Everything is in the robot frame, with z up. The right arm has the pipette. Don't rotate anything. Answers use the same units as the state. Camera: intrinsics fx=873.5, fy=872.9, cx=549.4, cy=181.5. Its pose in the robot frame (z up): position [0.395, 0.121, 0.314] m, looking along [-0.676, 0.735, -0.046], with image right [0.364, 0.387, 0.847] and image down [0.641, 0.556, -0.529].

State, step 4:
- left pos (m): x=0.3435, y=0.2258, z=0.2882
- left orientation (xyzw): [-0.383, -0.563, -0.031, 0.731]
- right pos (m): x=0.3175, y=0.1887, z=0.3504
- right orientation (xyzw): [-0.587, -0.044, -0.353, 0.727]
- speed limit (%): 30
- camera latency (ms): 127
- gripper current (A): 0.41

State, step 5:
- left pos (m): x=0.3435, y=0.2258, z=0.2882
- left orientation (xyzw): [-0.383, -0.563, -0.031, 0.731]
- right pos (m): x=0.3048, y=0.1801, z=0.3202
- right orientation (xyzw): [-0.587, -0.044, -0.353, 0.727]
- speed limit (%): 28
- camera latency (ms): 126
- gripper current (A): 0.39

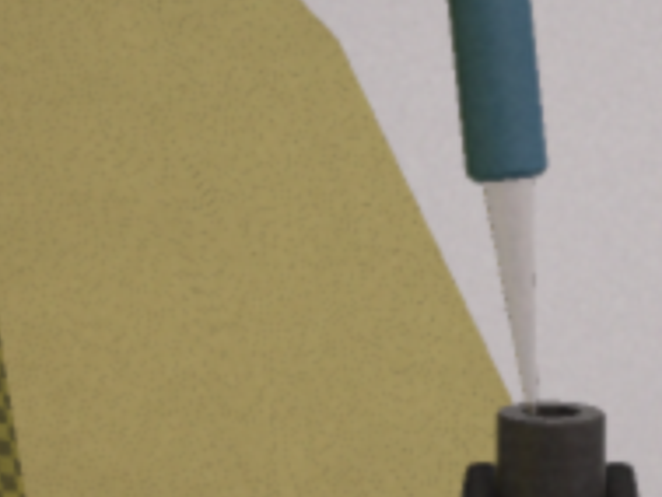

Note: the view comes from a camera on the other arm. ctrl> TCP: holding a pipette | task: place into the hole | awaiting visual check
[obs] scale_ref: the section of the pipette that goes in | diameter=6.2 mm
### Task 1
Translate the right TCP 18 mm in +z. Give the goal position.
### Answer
x=0.3048, y=0.1801, z=0.3382
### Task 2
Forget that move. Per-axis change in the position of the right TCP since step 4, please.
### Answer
x=-0.0127, y=-0.0086, z=-0.0302
